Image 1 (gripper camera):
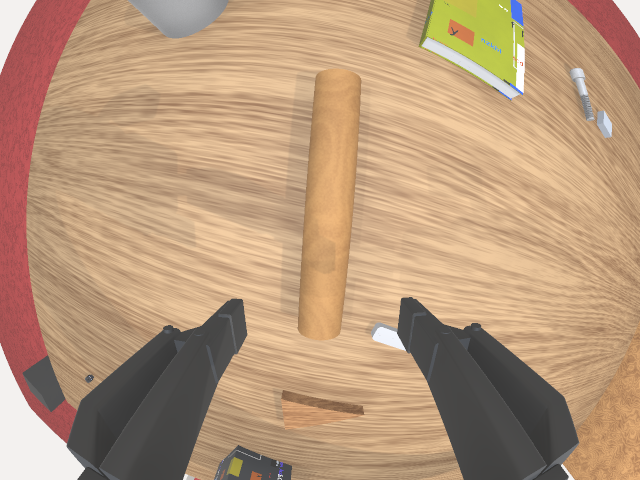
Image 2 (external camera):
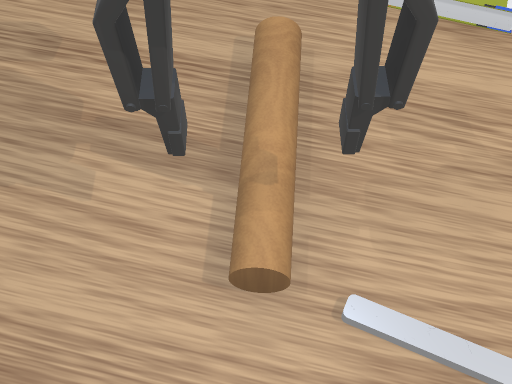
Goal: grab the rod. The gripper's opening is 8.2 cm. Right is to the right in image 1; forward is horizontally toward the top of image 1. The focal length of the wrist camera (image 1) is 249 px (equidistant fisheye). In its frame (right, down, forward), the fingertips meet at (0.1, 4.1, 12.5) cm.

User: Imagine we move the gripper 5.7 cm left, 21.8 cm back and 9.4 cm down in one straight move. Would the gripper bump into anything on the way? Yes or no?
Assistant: Yes
